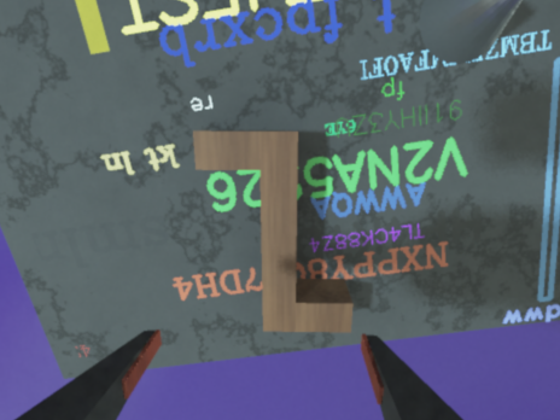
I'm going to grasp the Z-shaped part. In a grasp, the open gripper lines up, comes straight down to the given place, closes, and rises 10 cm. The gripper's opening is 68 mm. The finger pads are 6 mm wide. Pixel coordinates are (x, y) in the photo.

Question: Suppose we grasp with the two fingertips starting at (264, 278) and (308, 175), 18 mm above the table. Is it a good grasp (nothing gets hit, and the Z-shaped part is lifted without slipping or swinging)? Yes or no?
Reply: No
